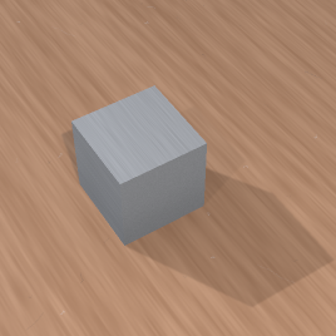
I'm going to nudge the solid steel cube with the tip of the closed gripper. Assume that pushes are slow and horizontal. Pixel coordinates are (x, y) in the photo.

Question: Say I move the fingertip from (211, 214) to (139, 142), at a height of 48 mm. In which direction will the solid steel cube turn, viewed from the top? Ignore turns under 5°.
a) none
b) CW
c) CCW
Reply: a
